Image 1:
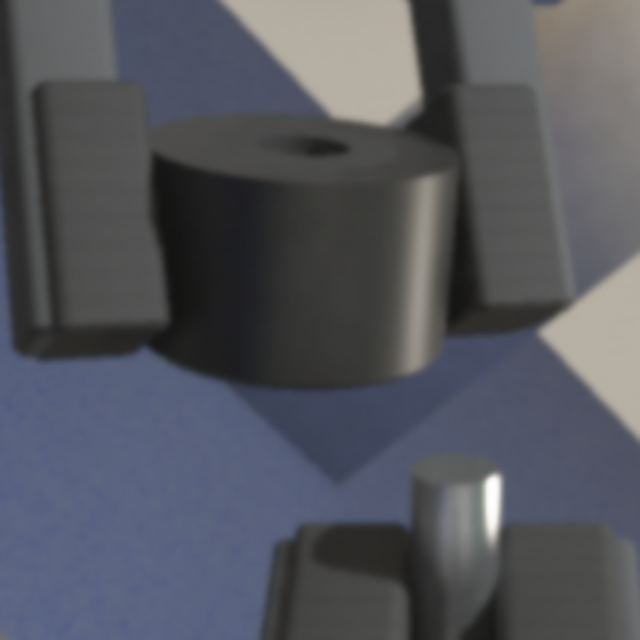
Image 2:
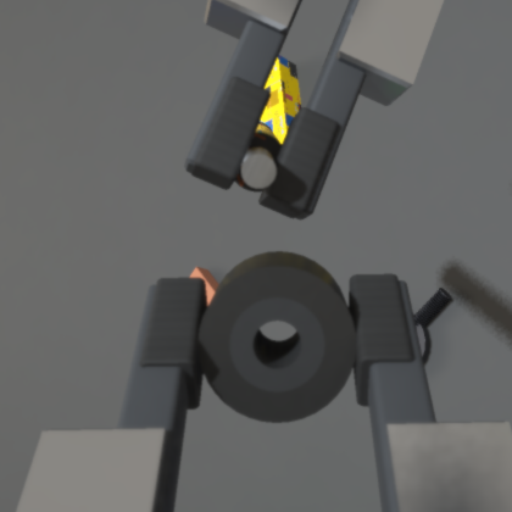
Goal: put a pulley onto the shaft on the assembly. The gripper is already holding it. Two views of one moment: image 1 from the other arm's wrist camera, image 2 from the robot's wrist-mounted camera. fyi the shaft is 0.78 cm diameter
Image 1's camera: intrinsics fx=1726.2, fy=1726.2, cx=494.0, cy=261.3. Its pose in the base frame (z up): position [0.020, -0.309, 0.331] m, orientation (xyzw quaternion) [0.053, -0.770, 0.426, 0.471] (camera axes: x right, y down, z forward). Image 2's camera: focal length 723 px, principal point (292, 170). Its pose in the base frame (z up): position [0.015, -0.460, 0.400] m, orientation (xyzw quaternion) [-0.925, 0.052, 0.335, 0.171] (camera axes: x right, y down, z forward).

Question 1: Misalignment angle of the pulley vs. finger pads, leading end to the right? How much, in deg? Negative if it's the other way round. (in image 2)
0
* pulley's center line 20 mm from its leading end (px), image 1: (302, 148)
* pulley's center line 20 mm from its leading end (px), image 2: (277, 344)
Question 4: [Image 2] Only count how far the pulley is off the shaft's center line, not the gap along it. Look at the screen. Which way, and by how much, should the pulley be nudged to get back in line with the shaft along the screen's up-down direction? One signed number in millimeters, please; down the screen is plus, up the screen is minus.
-33.1 mm
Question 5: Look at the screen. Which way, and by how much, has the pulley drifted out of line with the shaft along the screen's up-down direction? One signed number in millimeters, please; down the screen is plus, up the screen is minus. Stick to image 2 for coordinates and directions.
+33.1 mm
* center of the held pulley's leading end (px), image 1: (290, 340)
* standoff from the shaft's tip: 0.30 cm
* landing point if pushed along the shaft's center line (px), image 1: (291, 368)
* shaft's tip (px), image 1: (455, 469)
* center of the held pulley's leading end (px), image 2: (278, 319)
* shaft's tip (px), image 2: (258, 171)
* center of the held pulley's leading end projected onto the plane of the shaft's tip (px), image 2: (278, 315)
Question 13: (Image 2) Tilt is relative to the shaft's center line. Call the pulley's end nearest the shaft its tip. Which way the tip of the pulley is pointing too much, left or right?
It points too much to the right.
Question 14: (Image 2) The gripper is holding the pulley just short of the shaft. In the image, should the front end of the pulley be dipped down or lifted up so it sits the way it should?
up
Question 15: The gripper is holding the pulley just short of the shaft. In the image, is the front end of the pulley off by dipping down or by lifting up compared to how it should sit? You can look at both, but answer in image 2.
down
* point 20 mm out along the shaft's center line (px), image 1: (458, 243)
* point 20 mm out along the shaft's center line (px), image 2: (260, 181)
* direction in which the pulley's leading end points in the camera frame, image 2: [0.00, -0.04, 1.00]
